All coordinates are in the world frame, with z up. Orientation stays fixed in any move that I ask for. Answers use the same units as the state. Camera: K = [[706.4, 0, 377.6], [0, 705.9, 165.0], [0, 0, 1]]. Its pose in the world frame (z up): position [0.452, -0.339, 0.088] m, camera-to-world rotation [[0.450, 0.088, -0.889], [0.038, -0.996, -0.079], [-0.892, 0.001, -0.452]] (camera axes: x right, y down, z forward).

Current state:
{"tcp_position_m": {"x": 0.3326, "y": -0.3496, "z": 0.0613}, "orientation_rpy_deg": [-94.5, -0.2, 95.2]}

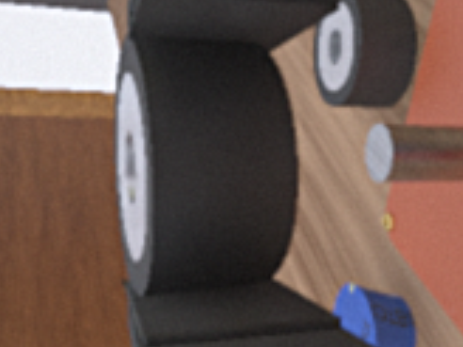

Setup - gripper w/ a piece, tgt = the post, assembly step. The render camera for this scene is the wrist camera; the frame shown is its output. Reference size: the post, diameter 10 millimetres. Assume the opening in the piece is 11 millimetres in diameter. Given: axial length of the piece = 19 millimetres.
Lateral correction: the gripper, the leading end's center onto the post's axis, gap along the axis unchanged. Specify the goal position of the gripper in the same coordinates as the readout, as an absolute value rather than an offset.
{"x": 0.3339, "y": -0.3479, "z": 0.0613}
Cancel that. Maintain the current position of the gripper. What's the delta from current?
{"x": 0.0000, "y": 0.0000, "z": 0.0000}
